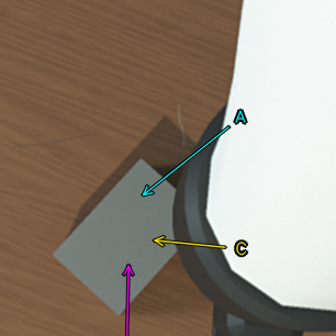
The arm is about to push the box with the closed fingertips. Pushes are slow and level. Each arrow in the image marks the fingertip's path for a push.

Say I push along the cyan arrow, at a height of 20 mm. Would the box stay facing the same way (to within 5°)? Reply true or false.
false
